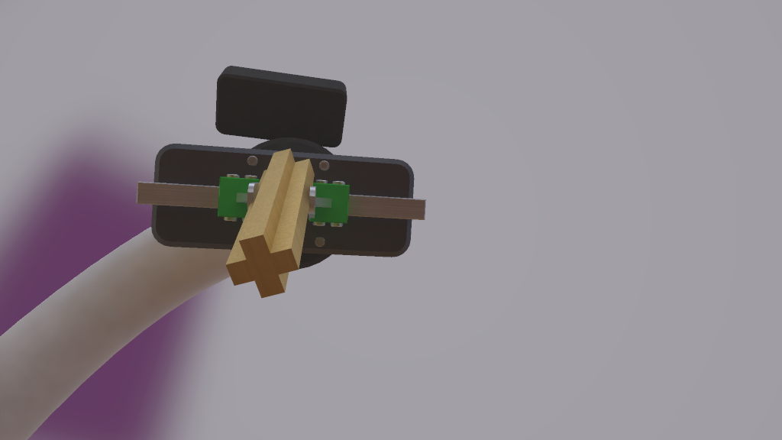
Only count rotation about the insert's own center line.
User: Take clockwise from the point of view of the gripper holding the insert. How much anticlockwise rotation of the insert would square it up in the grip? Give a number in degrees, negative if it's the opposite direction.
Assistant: 20
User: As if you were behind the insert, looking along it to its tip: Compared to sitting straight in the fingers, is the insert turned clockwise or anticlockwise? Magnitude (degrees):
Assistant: Clockwise, 20 degrees
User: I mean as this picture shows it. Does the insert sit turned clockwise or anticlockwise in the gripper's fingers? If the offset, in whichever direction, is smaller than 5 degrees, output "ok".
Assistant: Anticlockwise
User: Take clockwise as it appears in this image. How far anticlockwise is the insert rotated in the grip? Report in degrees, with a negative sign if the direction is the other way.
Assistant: 20
